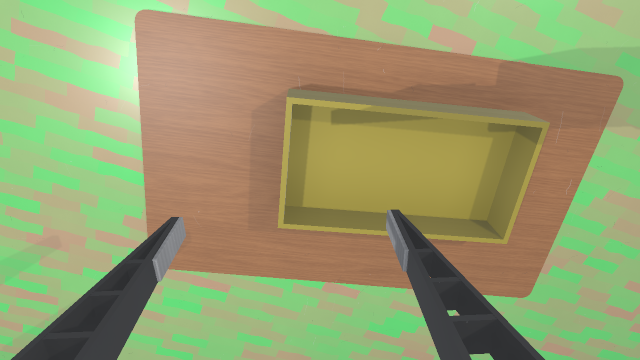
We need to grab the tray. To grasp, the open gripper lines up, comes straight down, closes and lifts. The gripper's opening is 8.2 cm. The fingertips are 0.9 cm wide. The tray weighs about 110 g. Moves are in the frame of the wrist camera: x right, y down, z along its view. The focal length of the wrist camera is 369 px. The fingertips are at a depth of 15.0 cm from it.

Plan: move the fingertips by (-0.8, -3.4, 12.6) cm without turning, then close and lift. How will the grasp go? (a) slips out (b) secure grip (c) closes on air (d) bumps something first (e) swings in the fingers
b

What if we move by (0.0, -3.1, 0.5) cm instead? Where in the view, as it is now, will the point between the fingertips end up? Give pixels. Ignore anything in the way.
(287, 146)

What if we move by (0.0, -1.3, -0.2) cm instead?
(285, 190)

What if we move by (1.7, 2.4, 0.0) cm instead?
(326, 282)

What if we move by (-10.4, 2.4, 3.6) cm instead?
(87, 261)

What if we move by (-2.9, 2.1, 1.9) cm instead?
(225, 263)

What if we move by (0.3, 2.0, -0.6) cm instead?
(293, 275)

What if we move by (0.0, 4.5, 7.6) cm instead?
(297, 282)

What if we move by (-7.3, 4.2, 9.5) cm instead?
(189, 268)
